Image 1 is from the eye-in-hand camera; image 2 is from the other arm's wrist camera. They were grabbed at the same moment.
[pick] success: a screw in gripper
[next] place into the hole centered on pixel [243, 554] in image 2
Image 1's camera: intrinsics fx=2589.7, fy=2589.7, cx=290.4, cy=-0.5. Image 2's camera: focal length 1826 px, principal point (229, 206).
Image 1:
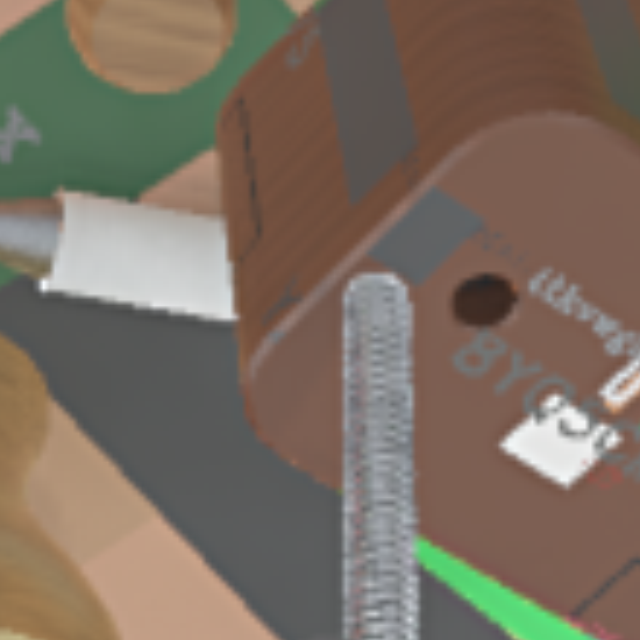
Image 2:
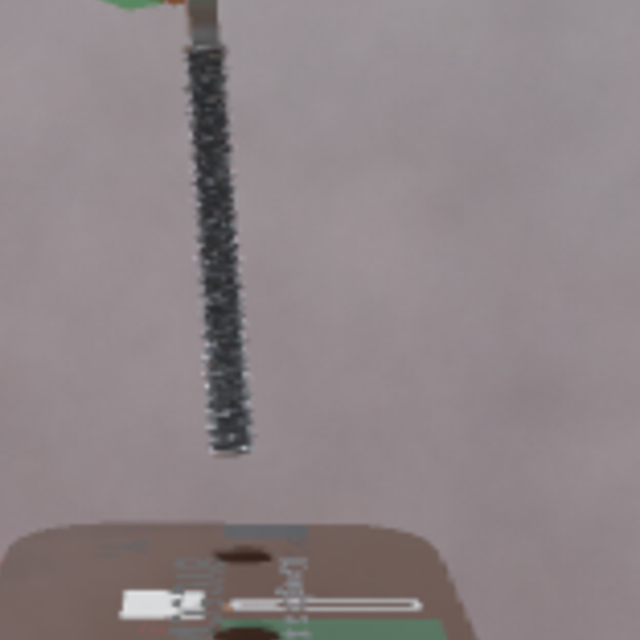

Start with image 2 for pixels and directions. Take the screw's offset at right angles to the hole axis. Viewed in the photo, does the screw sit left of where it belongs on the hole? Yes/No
Yes
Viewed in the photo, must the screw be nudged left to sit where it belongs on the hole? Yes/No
No
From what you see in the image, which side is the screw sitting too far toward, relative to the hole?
The left
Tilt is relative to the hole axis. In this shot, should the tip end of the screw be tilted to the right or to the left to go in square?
It should be tilted to the left.
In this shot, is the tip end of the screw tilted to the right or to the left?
It's tilted to the right.
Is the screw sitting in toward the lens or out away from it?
out
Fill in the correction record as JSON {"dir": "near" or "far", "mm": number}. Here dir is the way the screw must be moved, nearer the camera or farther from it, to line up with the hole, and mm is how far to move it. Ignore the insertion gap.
{"dir": "near", "mm": 9.3}
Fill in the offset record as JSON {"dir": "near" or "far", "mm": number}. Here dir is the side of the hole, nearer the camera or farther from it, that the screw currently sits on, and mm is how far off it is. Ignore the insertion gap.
{"dir": "far", "mm": 9.3}
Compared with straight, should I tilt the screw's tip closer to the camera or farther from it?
Farther from the camera.
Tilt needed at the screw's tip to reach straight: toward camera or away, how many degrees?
Away, 4°
